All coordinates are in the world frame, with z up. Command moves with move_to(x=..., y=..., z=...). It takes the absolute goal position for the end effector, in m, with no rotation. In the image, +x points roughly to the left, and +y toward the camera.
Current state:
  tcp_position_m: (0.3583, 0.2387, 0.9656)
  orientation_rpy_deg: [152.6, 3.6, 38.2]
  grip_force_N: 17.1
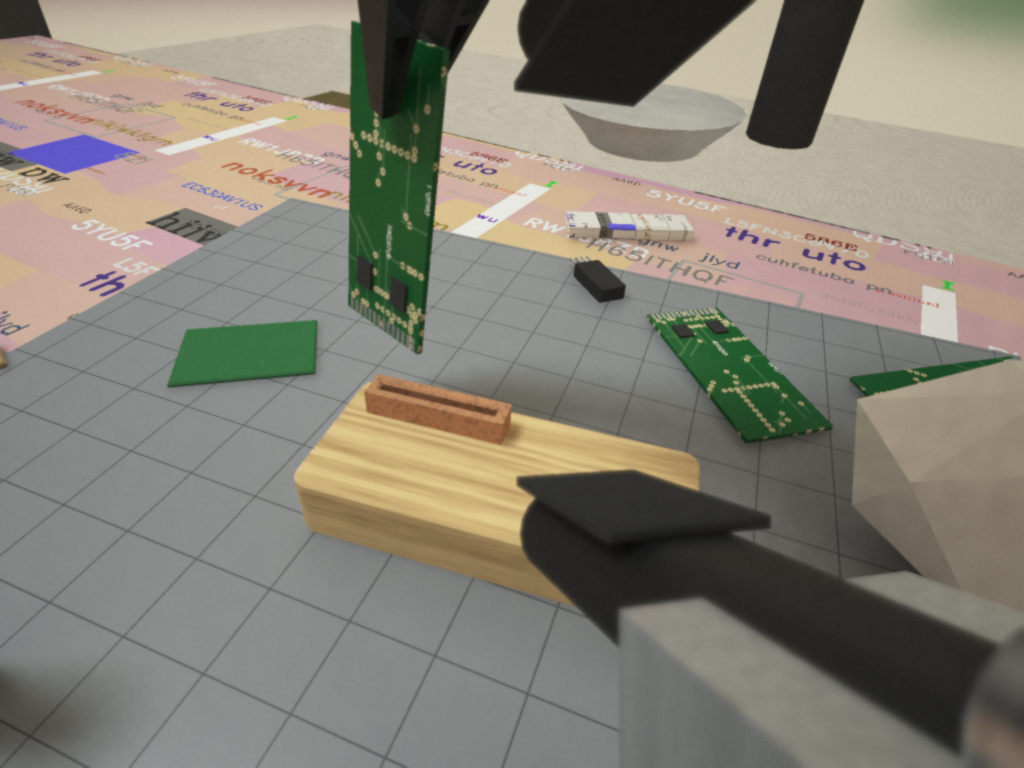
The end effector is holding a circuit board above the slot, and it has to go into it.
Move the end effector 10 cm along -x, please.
move_to(x=0.2583, y=0.2387, z=0.9656)
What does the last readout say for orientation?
[152.6, 3.6, 38.2]
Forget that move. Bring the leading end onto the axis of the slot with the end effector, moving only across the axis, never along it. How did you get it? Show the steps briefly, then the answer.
Now at (0.3583, 0.2387, 0.9656)
Move by (-0.0132, 0.0224, 0.0000)
x: 0.3583 - 0.0132 = 0.3451
y: 0.2387 + 0.0224 = 0.2611
z: 0.9656 + 0.0000 = 0.9656
Answer: move_to(x=0.3451, y=0.2611, z=0.9656)
